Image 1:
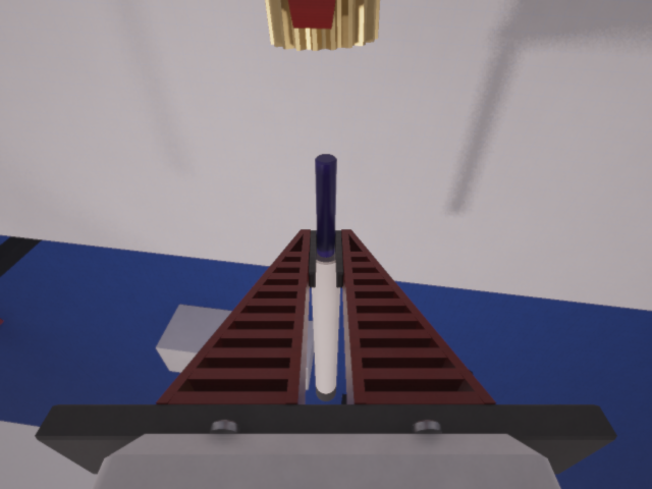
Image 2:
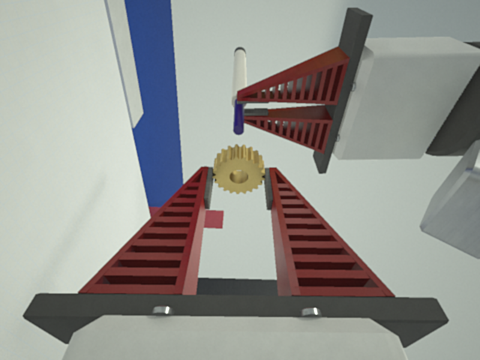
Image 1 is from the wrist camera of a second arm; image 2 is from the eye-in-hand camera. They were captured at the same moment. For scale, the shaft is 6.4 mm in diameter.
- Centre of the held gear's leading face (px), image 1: [324, 38]
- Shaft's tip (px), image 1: [325, 157]
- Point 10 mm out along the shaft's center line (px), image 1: [325, 122]
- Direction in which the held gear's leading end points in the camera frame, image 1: [0.04, 0.75, 0.66]
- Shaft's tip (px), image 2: [238, 130]
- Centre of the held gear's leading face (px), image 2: [239, 164]
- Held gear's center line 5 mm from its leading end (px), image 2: [238, 171]
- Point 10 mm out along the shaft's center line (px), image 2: [238, 141]
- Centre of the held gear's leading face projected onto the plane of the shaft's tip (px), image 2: [239, 131]
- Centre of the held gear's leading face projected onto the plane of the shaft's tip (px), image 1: [324, 158]

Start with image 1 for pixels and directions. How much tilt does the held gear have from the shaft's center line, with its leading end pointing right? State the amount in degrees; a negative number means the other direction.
2

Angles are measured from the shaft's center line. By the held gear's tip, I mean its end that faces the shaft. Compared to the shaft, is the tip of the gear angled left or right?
Right.

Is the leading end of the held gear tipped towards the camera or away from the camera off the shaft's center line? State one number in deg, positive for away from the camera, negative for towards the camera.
0
